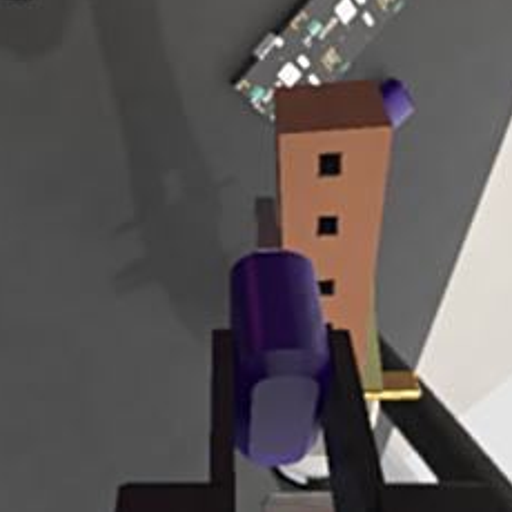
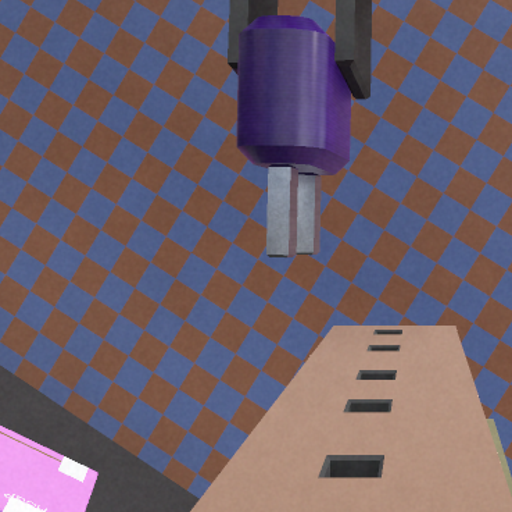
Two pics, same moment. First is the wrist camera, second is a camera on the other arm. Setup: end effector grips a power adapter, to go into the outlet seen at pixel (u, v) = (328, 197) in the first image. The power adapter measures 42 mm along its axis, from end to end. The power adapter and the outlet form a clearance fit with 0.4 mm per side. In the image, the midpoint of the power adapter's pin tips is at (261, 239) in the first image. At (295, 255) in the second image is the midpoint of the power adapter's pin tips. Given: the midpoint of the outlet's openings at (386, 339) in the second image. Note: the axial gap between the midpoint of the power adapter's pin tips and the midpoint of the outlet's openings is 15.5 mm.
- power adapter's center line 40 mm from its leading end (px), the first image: (279, 413)
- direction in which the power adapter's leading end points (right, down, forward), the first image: [-0.03, -0.63, 0.78]
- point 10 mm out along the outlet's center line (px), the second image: (386, 286)
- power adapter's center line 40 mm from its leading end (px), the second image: (299, 46)
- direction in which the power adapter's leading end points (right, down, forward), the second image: [-0.02, 1.00, 0.00]
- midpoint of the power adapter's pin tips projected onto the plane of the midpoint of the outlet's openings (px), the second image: (295, 336)
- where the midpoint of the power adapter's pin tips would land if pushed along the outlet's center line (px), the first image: (257, 190)
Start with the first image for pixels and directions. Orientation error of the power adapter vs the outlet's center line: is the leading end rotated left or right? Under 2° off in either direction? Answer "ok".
ok
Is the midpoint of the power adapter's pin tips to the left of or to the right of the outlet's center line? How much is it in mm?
left, 17 mm
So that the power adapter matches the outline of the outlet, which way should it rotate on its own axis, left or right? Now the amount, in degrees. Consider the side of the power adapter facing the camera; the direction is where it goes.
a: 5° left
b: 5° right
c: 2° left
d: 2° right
a
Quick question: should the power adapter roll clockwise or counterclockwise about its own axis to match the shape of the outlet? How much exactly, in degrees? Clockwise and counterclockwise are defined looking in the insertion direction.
counterclockwise, 5°
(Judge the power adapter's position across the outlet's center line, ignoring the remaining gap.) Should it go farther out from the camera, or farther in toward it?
Farther out from the camera, 5 mm.
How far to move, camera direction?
5 mm away from the camera.
